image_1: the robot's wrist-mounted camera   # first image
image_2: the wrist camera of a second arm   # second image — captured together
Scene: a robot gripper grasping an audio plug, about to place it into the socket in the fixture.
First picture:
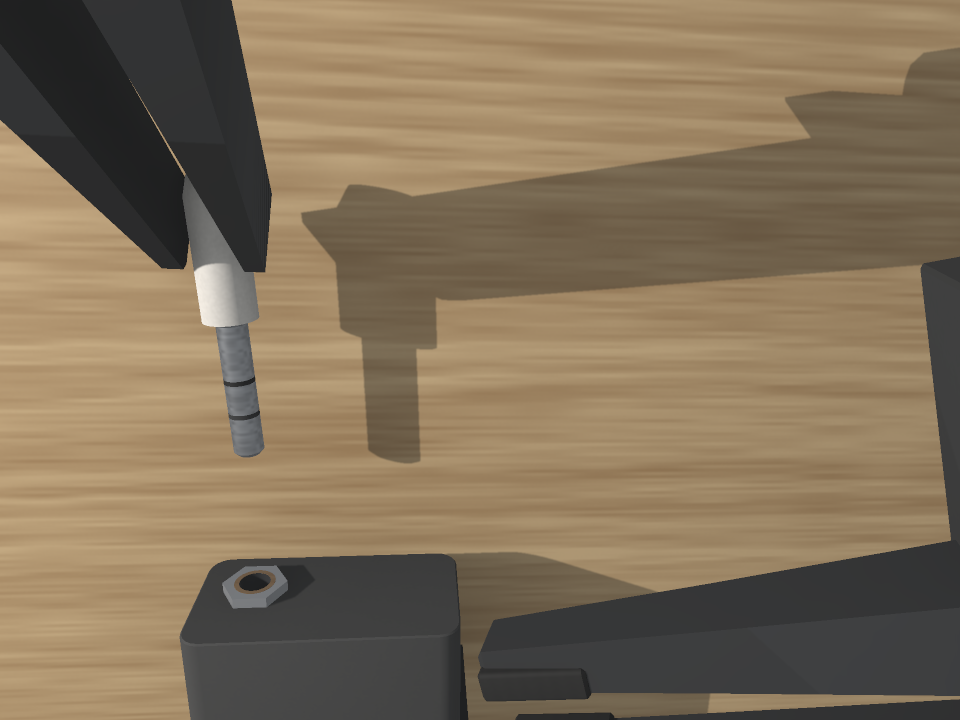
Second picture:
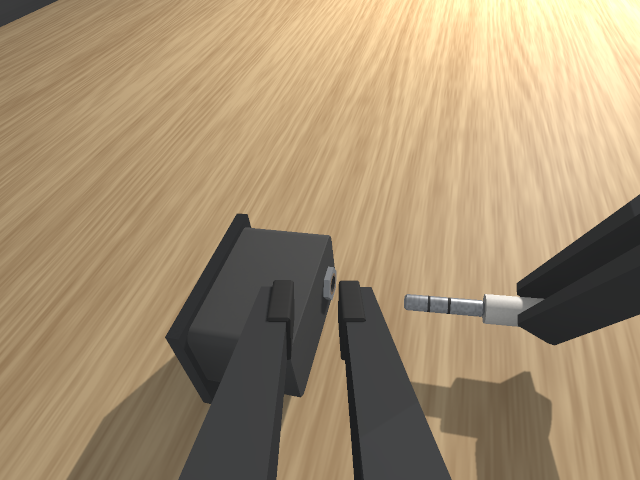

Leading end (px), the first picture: [249, 453]
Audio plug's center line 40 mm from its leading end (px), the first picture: [224, 270]
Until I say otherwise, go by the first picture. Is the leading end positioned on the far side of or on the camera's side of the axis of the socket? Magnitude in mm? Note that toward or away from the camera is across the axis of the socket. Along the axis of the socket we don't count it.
Far side, 5.5 mm
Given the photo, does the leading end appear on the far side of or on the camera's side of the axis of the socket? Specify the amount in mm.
Far side, 5.5 mm
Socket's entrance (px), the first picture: [255, 581]
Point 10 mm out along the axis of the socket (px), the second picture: [357, 286]
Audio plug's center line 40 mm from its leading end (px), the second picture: [512, 311]
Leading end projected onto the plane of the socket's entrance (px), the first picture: [260, 567]
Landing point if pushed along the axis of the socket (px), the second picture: [334, 292]
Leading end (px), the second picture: [404, 301]
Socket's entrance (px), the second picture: [332, 283]
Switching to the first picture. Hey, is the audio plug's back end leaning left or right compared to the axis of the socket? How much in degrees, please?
Left, 3 degrees
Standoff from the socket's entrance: 28.5 mm
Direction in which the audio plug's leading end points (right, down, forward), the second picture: [-0.97, -0.06, 0.22]
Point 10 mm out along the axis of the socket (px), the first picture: [251, 542]
